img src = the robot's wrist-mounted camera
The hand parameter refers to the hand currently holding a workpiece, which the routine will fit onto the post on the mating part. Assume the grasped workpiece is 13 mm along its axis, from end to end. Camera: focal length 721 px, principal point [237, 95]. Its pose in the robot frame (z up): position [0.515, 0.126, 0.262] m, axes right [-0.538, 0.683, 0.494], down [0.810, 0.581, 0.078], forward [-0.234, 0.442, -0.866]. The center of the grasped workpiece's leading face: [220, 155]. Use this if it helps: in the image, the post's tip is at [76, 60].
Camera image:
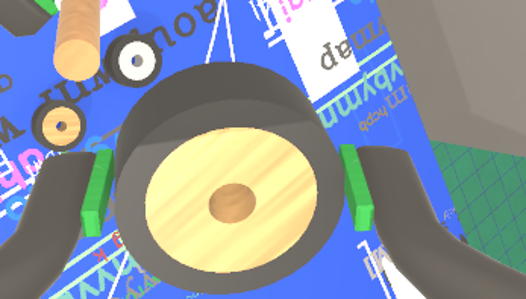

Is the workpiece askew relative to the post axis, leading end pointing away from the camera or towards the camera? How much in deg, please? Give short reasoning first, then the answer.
If it were straight, the workpiece would be seen about 34° from end-on
It's seen about 32° from end-on
Its back end leans 34 - 32 = 2° towards the camera, so its leading end points away from the camera
Answer: 2° away
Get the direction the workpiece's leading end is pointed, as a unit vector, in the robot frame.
[-0.48, 0.04, -0.87]
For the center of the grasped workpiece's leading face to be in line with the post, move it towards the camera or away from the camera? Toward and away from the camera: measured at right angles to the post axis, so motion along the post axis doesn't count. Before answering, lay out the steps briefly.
Leading end at [220, 155], post at [76, 60]
Gap along the axis ≈ 1.6 mm
Pushed straight on, it lands at [219, 149]
Its miss has a component of 106.4 px away from the camera
Scale that way ≈ 6.0 px/mm
Offset = 106.4 / 6.0 = 17.7 mm
Answer: Towards
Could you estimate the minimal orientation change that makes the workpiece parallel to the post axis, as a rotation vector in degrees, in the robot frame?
[-2, 0, 1]
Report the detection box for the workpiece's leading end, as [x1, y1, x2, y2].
[115, 59, 322, 239]
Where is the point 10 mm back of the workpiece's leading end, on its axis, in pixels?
[229, 192]
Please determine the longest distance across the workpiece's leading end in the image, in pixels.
209
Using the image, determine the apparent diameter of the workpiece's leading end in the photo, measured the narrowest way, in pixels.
177
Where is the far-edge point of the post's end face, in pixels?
[80, 80]
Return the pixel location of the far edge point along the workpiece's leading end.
[227, 238]
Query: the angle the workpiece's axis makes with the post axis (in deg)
2
